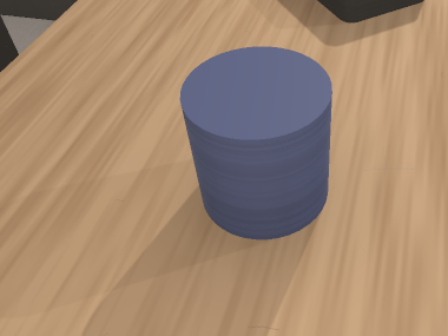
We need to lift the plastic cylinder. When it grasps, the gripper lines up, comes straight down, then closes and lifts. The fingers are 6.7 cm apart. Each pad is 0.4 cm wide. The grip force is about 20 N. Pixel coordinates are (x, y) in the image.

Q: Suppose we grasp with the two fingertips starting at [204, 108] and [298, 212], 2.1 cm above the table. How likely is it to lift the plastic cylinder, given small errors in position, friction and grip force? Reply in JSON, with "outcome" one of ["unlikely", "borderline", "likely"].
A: {"outcome": "likely"}
